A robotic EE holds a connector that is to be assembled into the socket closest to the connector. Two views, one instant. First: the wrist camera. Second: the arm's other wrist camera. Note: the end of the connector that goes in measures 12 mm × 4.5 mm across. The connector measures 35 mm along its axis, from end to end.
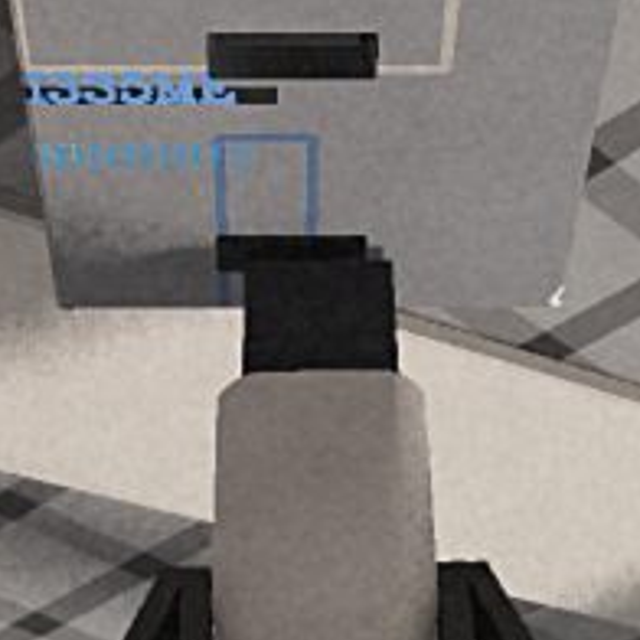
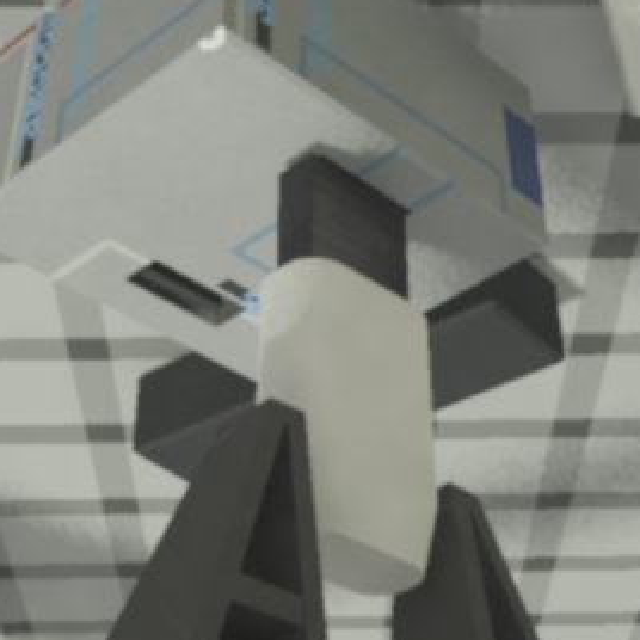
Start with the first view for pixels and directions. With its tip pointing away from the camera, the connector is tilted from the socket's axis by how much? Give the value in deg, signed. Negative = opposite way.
0
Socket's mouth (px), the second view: (349, 195)
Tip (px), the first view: (318, 276)
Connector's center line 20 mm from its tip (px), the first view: (322, 490)
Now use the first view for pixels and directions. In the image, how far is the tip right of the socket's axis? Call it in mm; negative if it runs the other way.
2.2
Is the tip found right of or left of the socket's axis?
Right
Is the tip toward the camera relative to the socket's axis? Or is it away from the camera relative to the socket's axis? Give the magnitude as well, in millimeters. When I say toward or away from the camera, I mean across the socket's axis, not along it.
1.3 mm away
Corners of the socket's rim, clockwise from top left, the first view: (214, 235), (367, 234), (365, 271), (216, 272)
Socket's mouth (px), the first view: (291, 253)
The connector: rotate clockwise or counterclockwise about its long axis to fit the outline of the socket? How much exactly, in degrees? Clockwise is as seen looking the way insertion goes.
1 deg clockwise
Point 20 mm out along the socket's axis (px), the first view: (292, 465)
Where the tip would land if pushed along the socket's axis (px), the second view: (342, 178)
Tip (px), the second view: (342, 190)
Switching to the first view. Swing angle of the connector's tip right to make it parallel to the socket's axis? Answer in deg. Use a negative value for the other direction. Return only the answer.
0
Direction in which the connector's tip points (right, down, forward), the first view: [-0.03, -0.73, 0.68]
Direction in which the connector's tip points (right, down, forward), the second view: [-0.03, -0.73, 0.68]
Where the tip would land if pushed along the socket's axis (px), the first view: (318, 263)
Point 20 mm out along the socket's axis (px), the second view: (353, 385)
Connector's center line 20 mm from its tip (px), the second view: (346, 384)
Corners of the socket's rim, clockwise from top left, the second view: (283, 177), (321, 153), (413, 212), (376, 234)
